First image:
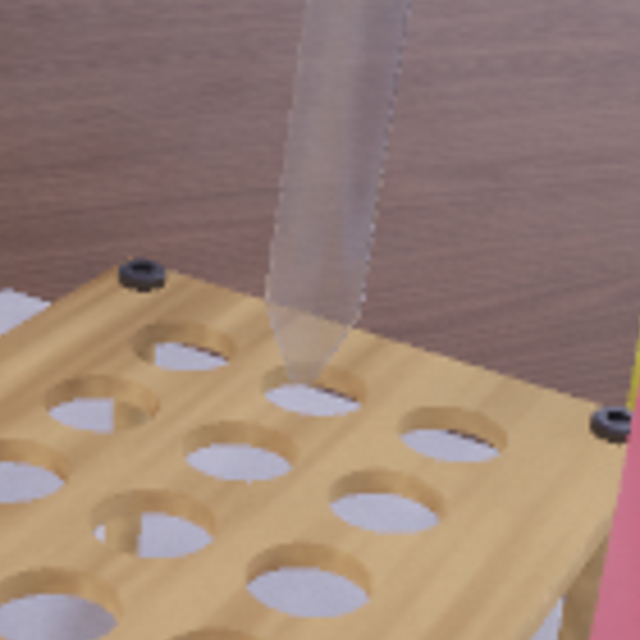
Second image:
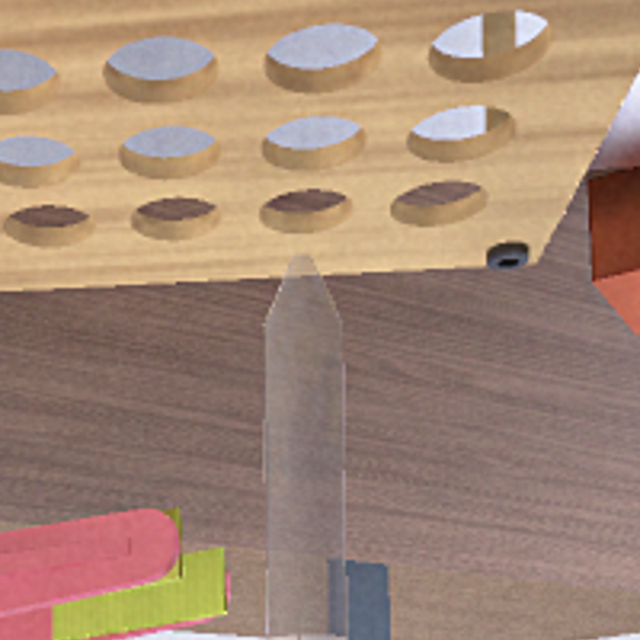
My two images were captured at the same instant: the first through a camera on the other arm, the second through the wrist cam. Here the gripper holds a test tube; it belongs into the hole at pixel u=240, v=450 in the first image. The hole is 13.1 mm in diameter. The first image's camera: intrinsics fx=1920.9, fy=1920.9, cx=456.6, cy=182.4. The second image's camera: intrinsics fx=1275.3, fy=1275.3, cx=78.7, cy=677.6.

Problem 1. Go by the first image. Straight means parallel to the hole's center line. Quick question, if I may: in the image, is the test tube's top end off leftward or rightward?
It is off 2° rightward.
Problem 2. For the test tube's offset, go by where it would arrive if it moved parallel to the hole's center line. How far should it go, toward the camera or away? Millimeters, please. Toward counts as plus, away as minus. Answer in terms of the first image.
-4 mm
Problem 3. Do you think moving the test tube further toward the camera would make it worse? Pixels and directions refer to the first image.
Yes
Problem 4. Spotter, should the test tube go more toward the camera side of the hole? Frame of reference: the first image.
No
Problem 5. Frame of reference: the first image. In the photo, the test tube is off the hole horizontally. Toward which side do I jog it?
The left side
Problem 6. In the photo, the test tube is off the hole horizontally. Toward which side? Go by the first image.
The right side
